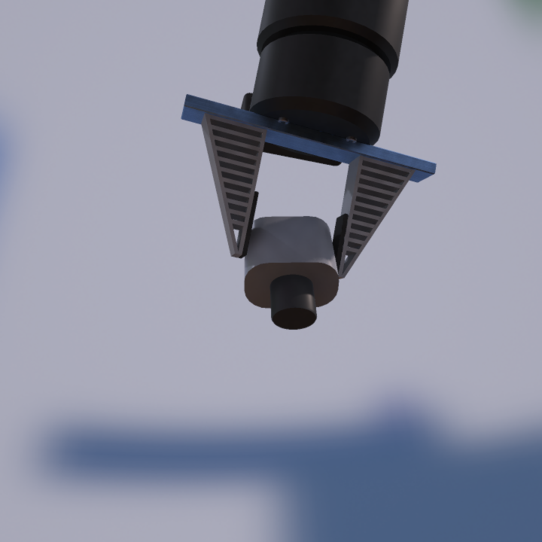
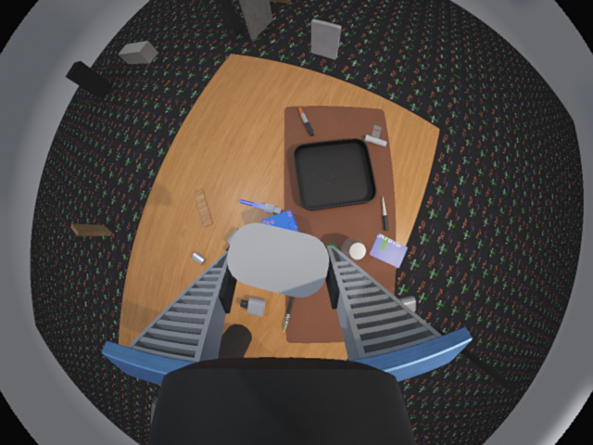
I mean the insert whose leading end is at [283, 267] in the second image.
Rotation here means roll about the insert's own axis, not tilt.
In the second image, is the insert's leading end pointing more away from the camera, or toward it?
away
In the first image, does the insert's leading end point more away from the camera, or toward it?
toward
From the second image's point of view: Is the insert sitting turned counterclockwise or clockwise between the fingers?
clockwise
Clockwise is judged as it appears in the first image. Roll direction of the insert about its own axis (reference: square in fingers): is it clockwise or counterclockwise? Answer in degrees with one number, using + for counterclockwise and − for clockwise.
17
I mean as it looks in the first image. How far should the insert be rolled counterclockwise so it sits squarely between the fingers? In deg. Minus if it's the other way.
-17
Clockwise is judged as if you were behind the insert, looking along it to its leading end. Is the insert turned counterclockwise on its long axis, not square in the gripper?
no
